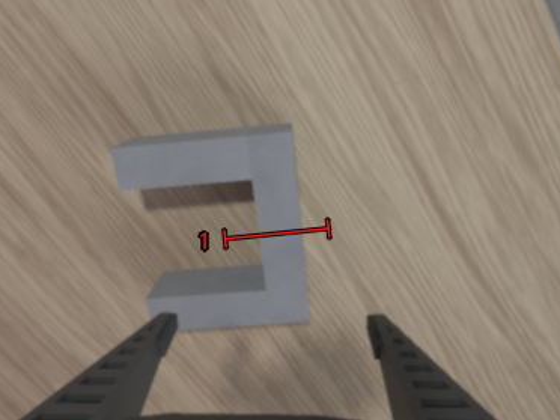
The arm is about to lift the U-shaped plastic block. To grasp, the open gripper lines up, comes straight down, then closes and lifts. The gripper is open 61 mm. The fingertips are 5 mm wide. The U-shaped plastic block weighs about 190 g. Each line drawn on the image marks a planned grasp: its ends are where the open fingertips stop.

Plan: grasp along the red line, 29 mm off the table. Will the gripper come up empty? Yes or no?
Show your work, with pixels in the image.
Open fingertips: [225, 238] and [328, 228]
Way in: clear.
The fingers overlap it by 3 mm from their tips.
Width at the pads: 23 mm
Once gripped, the pads press on it head-on.
Weight: about 190 g
Center of mass: [237, 228], 28 mm horizontally from the middle of where it's gripped
The pads can hold that.
Answer: No
